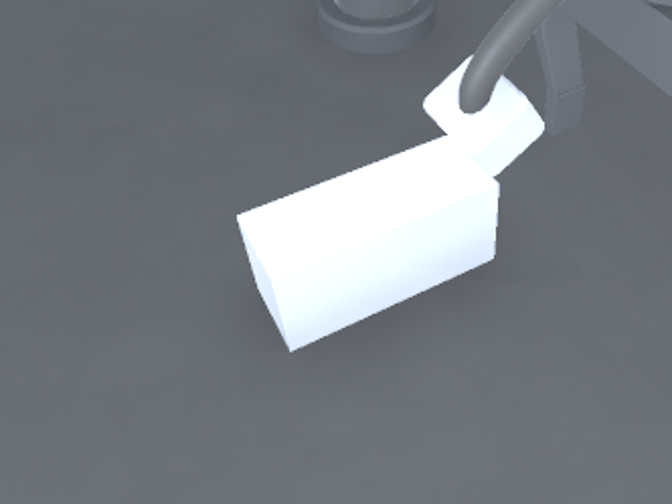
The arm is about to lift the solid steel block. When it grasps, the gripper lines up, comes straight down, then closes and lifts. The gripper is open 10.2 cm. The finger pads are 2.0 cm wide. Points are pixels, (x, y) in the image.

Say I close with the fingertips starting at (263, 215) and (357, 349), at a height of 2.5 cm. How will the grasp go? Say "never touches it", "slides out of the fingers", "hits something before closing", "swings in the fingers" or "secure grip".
swings in the fingers
